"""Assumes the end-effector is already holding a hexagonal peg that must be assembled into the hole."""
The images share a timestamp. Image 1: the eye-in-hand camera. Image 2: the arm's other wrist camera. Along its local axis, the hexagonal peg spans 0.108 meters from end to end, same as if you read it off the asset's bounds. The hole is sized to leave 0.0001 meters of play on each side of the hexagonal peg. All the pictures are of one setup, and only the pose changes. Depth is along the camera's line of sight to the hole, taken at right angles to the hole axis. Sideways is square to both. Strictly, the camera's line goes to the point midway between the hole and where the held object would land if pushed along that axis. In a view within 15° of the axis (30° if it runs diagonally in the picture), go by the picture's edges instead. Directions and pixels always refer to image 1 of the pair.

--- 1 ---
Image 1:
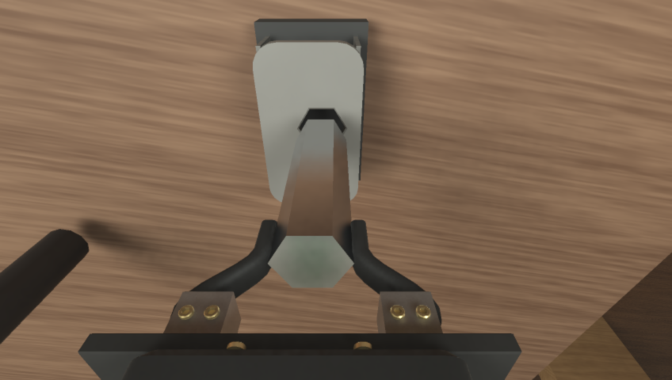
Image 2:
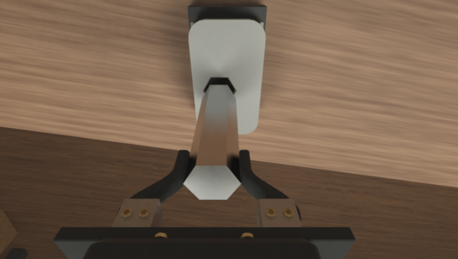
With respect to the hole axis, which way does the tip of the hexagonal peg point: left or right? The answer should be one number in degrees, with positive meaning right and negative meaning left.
0

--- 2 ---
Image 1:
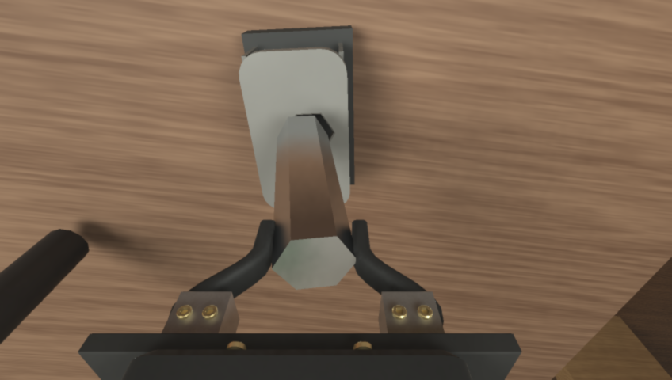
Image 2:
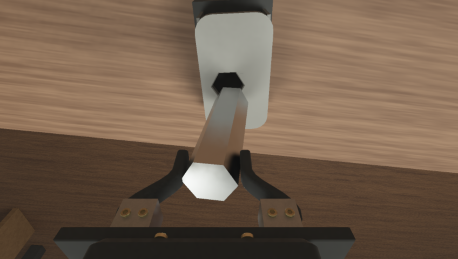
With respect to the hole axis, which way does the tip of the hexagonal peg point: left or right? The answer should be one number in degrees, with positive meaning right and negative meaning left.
-8

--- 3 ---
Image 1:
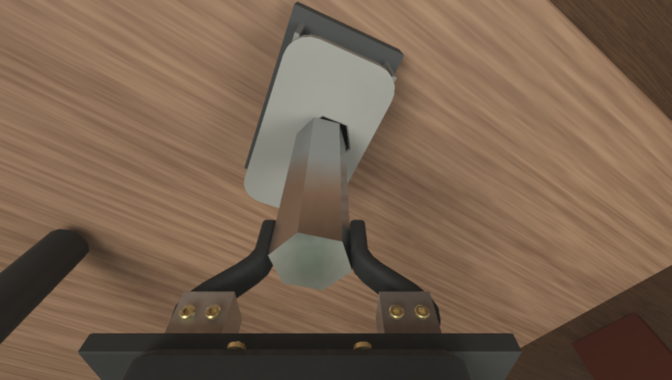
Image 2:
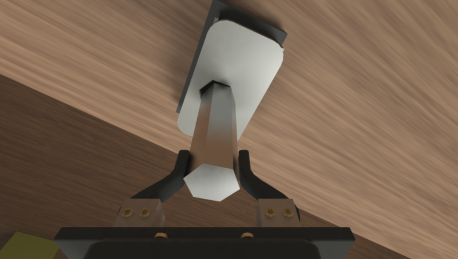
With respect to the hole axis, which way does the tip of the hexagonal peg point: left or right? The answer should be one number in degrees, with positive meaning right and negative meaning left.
0

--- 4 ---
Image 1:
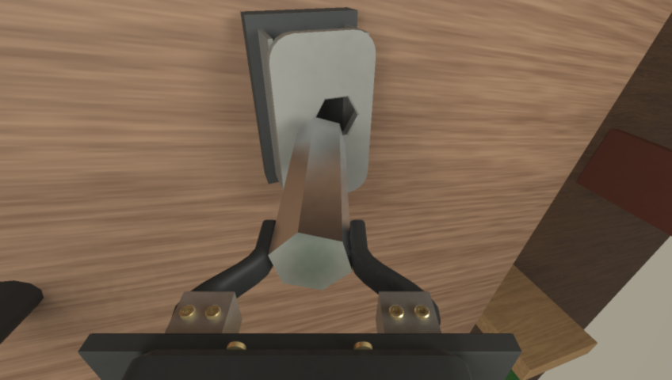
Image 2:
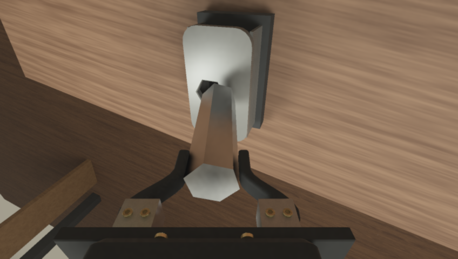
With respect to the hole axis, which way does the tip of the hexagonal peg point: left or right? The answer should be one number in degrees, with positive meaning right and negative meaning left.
16

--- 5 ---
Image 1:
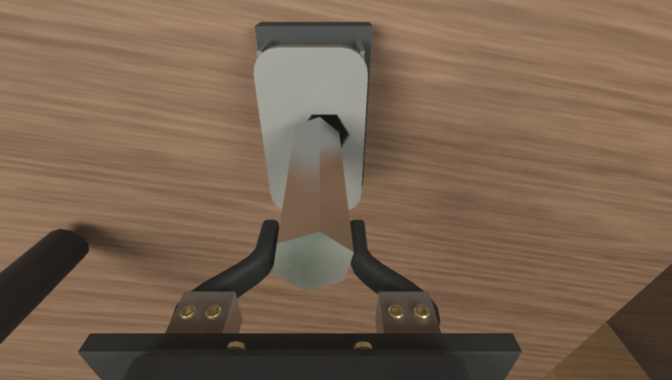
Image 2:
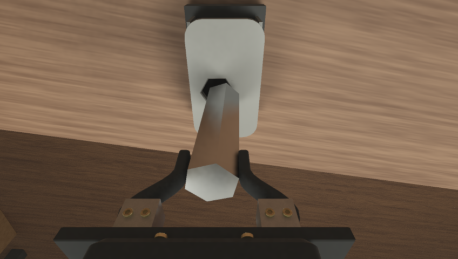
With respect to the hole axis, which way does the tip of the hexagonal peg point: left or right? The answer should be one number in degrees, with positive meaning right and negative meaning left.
-2

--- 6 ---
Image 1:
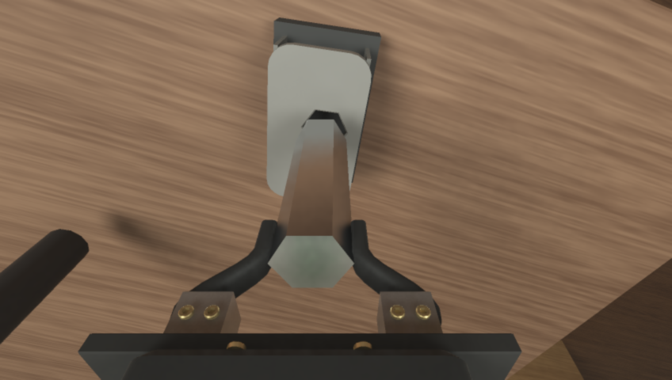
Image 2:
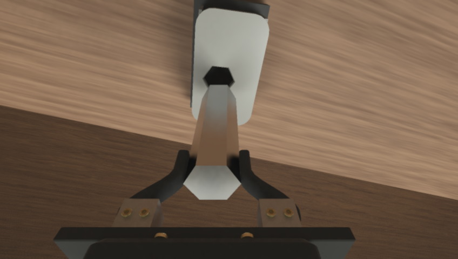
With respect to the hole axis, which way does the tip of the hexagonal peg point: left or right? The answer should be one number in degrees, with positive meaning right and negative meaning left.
-3
